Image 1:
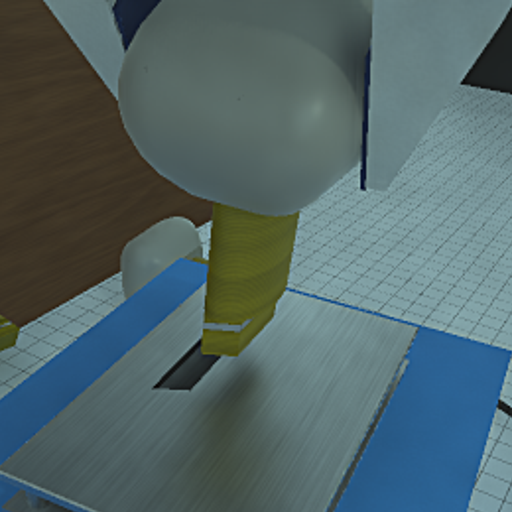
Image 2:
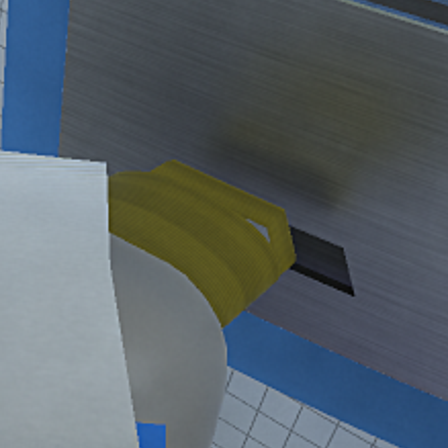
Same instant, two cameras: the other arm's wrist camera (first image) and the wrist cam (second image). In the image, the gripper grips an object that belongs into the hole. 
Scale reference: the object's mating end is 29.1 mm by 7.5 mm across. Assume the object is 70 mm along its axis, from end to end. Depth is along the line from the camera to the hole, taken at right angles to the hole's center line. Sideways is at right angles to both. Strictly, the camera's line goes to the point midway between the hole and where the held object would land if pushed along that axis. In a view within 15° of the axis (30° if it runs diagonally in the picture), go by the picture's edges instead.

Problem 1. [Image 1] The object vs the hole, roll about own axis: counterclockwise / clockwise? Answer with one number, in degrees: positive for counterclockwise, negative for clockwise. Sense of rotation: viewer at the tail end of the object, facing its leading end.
-1
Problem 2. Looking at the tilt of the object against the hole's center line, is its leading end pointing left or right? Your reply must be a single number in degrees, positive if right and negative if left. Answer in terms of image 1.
-1
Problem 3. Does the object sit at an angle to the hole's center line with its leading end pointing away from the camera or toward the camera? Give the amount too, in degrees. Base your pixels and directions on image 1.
0 deg
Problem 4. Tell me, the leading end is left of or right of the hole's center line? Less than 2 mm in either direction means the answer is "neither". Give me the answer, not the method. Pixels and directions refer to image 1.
right
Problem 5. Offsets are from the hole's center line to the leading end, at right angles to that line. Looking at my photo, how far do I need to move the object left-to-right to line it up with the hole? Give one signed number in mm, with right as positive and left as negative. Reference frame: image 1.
-10 mm
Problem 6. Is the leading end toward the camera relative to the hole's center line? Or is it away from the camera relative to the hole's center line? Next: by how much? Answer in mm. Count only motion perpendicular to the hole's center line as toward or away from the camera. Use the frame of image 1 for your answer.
away, 4 mm
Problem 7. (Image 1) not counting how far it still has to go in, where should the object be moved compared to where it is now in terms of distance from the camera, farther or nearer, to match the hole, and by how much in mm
nearer, 4 mm
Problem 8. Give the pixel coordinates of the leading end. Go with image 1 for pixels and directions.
[242, 332]
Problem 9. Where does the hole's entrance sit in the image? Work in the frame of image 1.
[196, 362]
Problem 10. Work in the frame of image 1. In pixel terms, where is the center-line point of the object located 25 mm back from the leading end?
[255, 231]
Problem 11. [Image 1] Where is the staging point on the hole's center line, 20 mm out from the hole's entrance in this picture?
[201, 287]
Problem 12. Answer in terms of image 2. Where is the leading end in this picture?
[224, 202]
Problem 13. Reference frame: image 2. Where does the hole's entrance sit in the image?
[279, 243]
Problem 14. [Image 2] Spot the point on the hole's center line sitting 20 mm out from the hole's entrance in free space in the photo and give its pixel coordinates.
[215, 299]
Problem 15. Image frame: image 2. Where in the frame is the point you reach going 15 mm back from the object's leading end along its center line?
[171, 240]
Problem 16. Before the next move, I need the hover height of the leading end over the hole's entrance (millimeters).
7 mm
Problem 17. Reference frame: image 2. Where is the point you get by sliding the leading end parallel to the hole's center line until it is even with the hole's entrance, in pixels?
[247, 185]
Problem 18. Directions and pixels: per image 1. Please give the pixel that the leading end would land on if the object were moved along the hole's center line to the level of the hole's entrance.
[239, 357]
